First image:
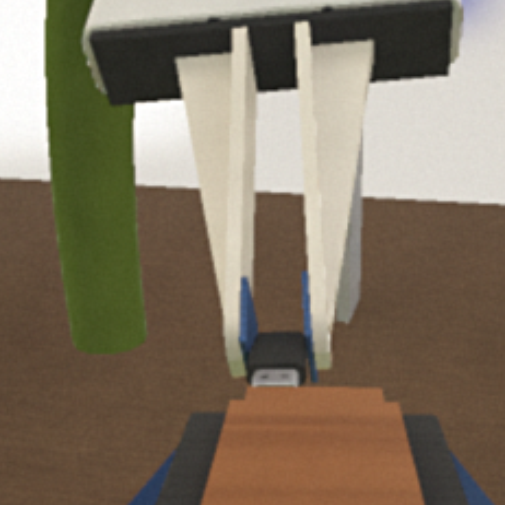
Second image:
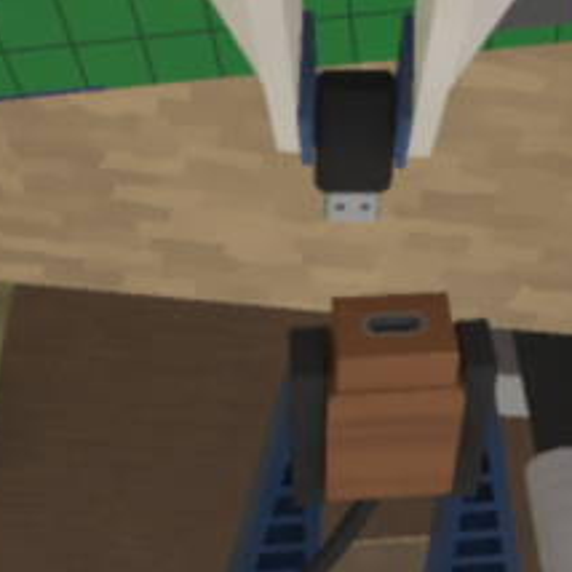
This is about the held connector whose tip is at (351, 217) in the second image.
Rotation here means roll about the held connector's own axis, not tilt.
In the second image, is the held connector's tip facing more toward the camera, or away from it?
Away
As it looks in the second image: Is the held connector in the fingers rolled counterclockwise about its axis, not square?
Yes
